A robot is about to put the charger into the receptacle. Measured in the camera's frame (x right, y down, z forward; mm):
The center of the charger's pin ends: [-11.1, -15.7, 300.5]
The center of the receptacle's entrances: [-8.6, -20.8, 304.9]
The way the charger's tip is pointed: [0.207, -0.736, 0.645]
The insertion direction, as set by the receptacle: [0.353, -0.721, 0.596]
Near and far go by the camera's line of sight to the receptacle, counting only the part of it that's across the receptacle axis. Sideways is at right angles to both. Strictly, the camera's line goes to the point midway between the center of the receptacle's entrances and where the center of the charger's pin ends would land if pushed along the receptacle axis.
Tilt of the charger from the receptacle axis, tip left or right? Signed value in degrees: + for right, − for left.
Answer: -7.6

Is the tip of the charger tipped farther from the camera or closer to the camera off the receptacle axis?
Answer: farther

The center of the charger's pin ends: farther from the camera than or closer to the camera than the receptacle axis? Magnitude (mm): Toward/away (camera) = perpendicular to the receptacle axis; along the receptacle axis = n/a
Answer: 0 mm
